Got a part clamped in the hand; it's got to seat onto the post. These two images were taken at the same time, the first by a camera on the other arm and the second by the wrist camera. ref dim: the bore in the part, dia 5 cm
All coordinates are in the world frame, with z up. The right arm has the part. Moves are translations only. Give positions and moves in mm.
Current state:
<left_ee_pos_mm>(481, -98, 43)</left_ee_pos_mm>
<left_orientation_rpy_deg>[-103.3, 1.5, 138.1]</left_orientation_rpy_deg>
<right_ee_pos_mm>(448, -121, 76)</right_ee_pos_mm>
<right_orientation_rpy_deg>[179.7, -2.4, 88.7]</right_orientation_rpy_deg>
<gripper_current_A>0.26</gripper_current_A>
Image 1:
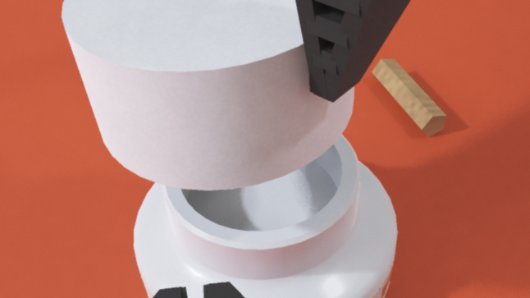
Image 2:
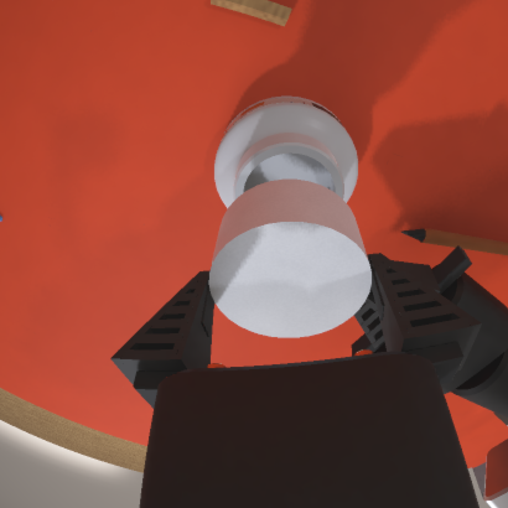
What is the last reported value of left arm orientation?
[-103.3, 1.5, 138.1]

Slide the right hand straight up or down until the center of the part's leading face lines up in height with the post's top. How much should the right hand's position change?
(0, 0, -23)

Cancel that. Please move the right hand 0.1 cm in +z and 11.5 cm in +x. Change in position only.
(115, 0, 1)
